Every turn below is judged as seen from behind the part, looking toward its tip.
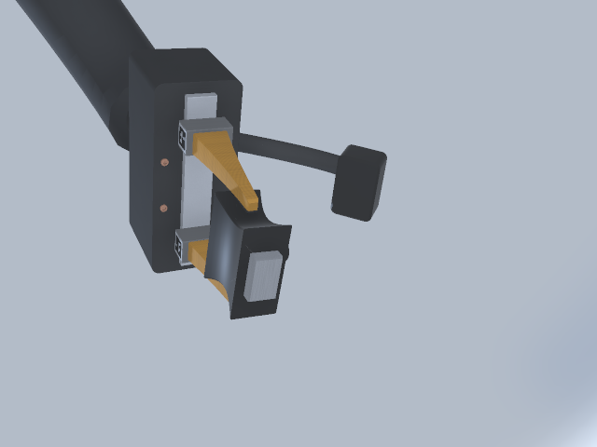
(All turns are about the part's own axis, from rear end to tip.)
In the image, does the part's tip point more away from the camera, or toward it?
Toward
